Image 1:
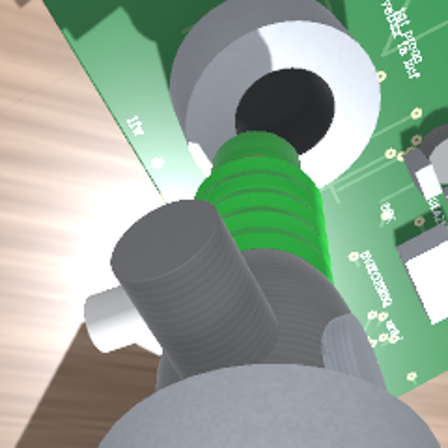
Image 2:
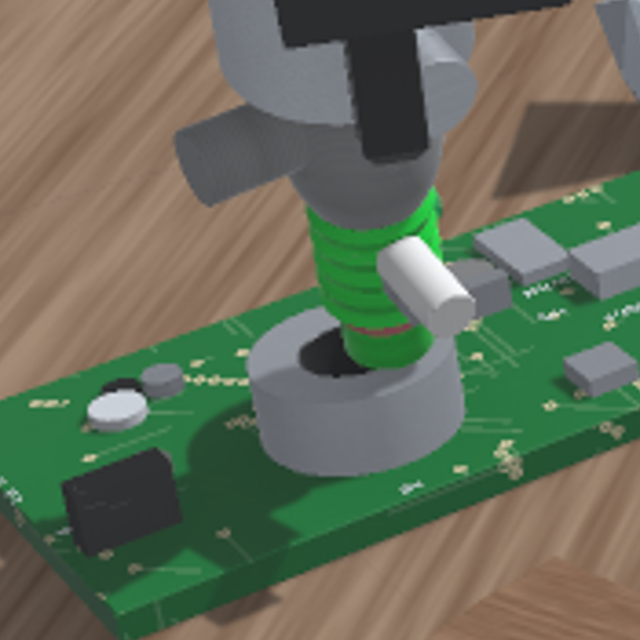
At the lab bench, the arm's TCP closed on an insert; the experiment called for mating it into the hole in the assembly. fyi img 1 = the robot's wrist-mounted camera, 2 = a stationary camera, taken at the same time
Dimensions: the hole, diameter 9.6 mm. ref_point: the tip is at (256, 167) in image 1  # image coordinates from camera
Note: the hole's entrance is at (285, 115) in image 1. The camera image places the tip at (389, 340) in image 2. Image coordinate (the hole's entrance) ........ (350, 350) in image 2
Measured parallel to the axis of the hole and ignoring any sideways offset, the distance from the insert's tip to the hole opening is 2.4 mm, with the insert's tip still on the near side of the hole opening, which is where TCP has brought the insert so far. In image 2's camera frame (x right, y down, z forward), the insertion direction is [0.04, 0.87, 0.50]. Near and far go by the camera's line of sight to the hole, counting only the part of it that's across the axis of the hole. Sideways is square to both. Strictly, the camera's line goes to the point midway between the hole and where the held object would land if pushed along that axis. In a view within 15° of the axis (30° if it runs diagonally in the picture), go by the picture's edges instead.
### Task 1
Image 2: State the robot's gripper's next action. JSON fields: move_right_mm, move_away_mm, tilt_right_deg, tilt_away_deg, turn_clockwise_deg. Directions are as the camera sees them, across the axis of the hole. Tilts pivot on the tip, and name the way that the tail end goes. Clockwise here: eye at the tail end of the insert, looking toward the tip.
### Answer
{"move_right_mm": -3.7, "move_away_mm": 3.7, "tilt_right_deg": -1, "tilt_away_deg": 14, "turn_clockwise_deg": 0}
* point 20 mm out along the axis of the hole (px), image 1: (359, 235)
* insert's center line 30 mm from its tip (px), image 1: (265, 416)
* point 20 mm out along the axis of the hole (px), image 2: (317, 164)
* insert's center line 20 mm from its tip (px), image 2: (367, 181)
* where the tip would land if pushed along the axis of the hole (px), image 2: (393, 362)
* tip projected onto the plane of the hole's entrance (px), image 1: (249, 154)
